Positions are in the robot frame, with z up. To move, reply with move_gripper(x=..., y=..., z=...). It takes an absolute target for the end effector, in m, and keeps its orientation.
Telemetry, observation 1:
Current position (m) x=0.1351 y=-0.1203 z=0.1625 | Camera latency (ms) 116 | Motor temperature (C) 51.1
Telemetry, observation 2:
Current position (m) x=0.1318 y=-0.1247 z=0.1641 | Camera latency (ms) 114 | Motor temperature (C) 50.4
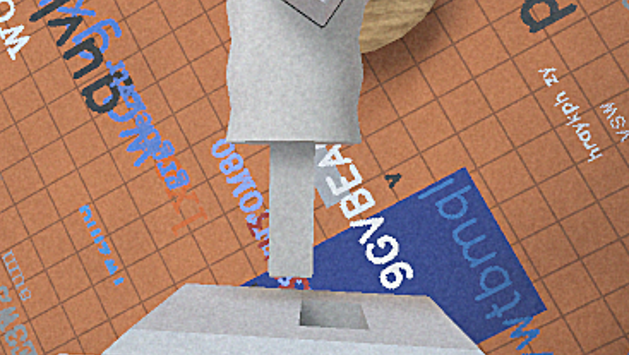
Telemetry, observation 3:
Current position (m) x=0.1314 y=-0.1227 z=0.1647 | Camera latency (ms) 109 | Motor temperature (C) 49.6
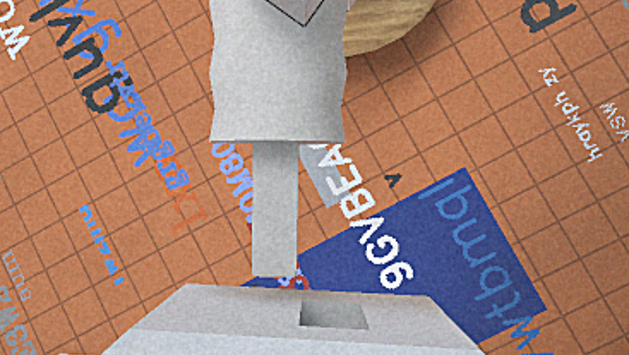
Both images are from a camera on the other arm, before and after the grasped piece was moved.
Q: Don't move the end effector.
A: move_gripper(x=0.1314, y=-0.1227, z=0.1647)

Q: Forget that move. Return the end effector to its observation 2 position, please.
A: move_gripper(x=0.1318, y=-0.1247, z=0.1641)
